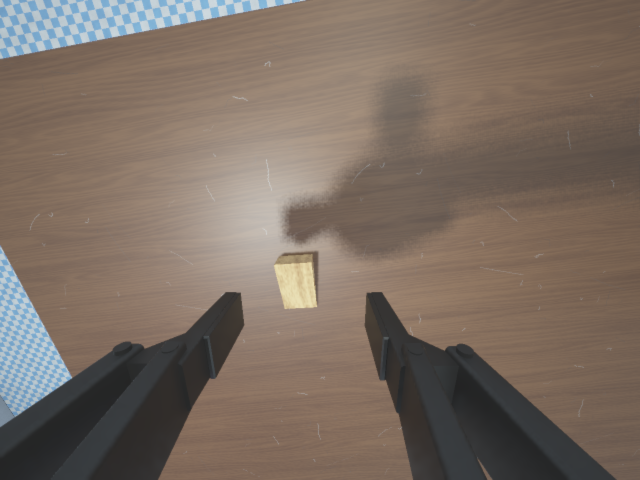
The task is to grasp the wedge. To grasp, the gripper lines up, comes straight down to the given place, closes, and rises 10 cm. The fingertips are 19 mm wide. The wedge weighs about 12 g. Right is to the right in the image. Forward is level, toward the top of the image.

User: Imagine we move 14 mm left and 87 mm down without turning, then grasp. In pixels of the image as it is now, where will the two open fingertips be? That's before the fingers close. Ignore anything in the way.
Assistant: (261, 253) and (331, 253)

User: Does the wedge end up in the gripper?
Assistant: Yes.

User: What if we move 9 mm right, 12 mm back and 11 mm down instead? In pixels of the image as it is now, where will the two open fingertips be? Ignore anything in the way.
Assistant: (267, 316) and (376, 316)

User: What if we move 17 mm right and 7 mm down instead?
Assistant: (279, 301) and (395, 301)

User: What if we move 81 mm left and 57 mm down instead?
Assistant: (162, 265) and (243, 265)

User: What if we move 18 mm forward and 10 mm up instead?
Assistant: (231, 284) and (371, 284)

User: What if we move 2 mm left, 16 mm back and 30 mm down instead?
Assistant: (257, 305) and (352, 305)

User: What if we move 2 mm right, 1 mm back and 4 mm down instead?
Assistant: (249, 305) and (367, 306)

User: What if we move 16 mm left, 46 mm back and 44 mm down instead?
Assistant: (247, 329) and (329, 330)

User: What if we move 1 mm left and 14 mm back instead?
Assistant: (243, 331) and (361, 332)
